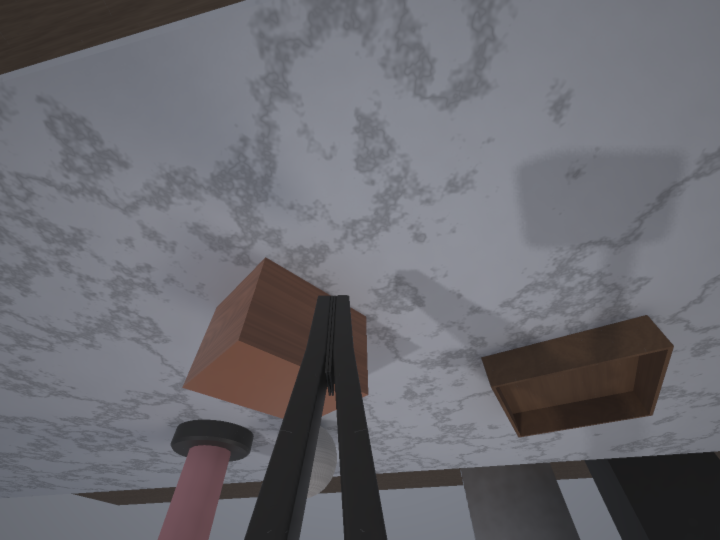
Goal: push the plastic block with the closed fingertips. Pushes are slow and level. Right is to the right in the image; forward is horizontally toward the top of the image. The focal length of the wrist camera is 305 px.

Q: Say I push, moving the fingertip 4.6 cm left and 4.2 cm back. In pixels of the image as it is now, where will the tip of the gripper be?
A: (250, 361)

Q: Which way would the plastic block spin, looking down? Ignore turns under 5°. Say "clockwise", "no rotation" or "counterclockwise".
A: counterclockwise

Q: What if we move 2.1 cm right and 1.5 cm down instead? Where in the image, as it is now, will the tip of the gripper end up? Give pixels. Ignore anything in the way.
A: (381, 283)

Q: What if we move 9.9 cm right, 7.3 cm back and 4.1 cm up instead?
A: (535, 464)

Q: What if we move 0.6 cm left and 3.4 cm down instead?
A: (326, 256)
